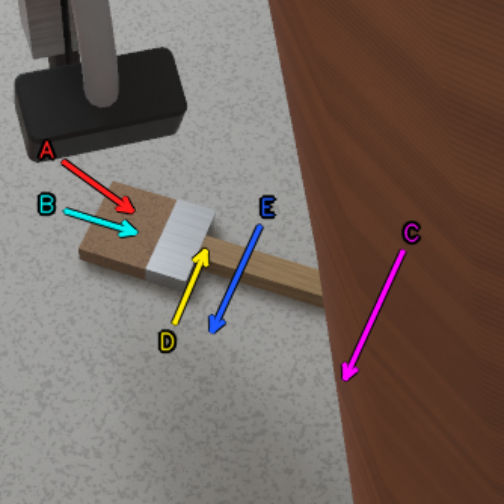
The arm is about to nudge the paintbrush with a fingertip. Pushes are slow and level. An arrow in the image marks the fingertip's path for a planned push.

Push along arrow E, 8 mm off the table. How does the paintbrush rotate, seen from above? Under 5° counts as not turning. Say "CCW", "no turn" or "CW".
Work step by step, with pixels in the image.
The push goes from (259, 226) to (212, 330).
In the image, it goes mostly down.
The center of mass is at (204, 252).
The push's line passes right of the center of mass.
Pushing down, right of the center of mass, turns it clockwise.
Answer: CW
